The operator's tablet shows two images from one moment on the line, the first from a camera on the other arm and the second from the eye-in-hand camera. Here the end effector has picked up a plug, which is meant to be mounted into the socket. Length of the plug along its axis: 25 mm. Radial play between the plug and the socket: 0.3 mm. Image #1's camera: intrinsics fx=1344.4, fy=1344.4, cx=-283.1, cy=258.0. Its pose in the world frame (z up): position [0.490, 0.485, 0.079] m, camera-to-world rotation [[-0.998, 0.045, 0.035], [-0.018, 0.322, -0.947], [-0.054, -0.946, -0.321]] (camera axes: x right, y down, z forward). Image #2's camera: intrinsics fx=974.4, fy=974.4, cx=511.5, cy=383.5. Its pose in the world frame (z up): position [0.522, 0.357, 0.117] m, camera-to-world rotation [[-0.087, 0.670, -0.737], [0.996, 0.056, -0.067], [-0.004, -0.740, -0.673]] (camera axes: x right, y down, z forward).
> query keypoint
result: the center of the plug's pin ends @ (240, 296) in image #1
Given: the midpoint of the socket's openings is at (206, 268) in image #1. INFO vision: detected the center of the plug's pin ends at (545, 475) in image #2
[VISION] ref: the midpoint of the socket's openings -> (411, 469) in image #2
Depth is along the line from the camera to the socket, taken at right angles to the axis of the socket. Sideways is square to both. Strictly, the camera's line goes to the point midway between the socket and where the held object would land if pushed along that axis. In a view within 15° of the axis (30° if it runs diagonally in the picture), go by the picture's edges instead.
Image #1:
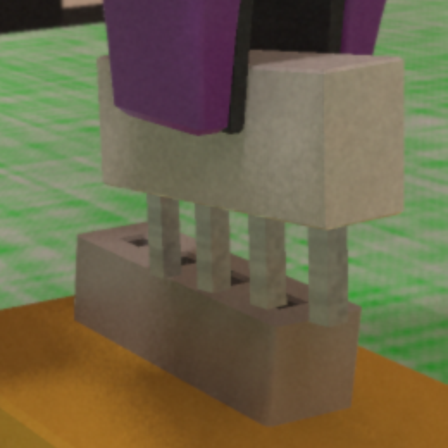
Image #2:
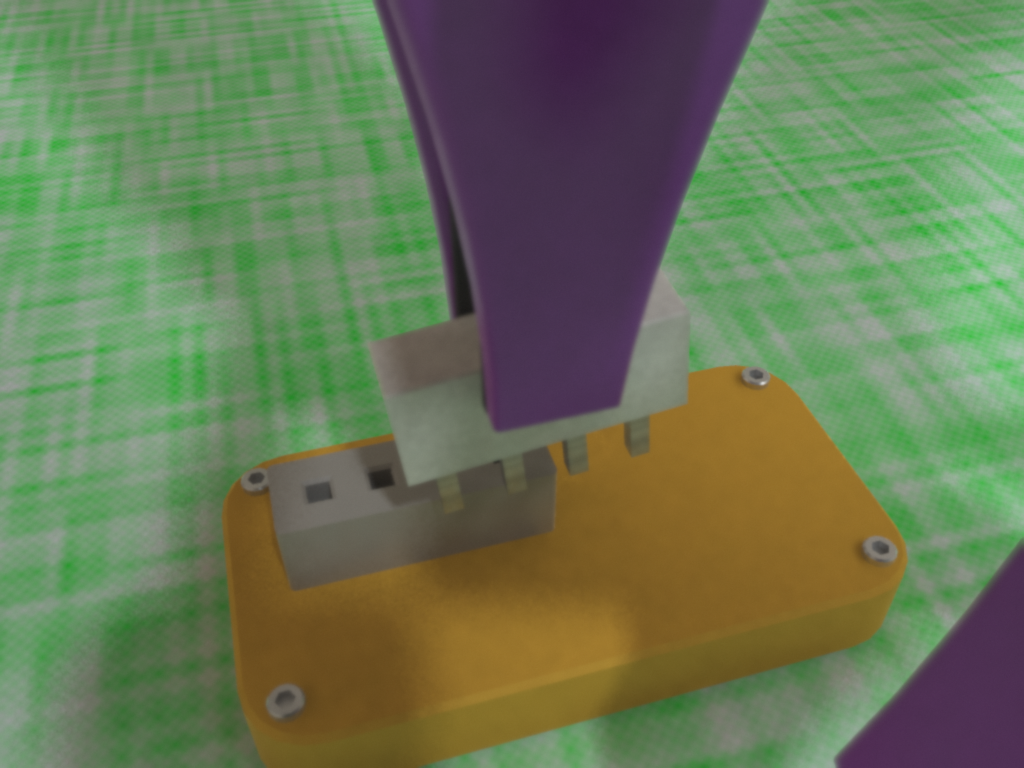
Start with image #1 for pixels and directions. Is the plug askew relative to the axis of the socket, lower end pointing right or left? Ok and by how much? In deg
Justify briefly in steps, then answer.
Lower end at (240, 296)
10 mm back along its center line: (238, 202)
If it were straight, that would be at (247, 203)
The difference has a component of 9.6 px left
At about 10.56 px/mm, that's 9.6 / 10.56 = 0.9 mm
Its upper end leans asin(0.9 / 10) = 5° that way, so its lower end points right
=> Right, 5 deg
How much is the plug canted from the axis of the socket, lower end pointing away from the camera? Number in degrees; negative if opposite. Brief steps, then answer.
If it were straight, the plug would be seen about 70° from end-on
It's seen about 74° from end-on
Its upper end leans 74 - 70 = 4° farther from the camera, so its lower end points closer to the camera
=> -4
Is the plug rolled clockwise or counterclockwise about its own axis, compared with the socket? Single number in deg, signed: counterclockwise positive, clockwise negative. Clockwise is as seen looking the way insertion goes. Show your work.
Across its lower end, its midline runs from (231, 298) to (250, 294)
Matched to the socket, that would run from (231, 298) to (250, 294)
So it's rolled about 0°
=> 0
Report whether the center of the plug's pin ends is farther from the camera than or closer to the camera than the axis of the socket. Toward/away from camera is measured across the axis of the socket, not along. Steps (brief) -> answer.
Image #1: lower end at (240, 296), socket at (206, 268)
Image #2: lower end at (545, 475), socket at (411, 469)
Let g be the gap along the axis, d the offset away from image #1's camera, and s the offset to the right in image #1
s ≈ 3.7 mm
In image #1 it looks -2.7 mm out along the axis: 0.95 g + 0.33 d = -2.7
In image #2 it looks 16.2 mm across the axis (right is positive): -0.83 d + 0.55 s = 16.2
Solving: g = 3.1 mm, d = -17.1 mm
=> Closer
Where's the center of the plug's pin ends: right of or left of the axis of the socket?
Right
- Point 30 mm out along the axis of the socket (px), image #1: (223, 9)
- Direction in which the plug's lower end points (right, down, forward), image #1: [0.11, 0.97, 0.23]
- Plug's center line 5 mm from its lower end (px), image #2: (542, 449)
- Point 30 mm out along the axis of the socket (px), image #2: (391, 280)
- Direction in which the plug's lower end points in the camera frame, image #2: [0.10, 0.70, 0.71]
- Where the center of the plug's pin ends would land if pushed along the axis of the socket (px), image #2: (545, 491)
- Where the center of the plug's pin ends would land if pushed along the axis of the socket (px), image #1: (238, 323)
